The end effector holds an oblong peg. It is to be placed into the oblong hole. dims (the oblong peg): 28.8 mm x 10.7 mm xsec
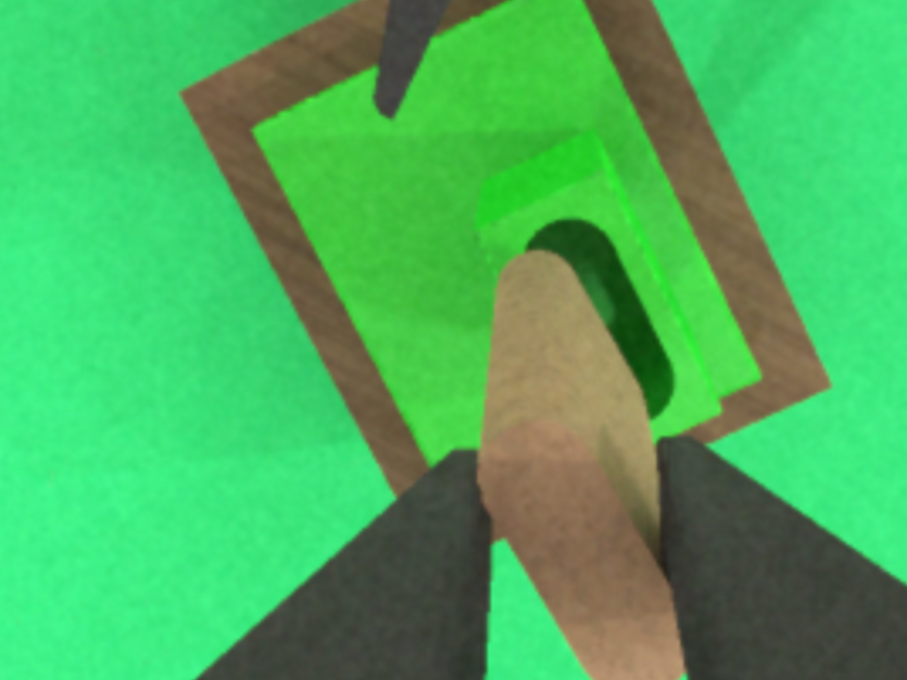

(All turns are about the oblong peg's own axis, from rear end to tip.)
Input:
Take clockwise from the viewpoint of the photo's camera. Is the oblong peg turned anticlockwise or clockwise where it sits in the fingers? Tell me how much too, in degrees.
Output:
anticlockwise, 26°
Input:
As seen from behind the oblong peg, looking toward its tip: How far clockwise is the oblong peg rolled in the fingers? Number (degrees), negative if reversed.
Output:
-26
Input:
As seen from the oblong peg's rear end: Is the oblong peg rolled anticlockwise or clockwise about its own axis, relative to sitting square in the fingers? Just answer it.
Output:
anticlockwise
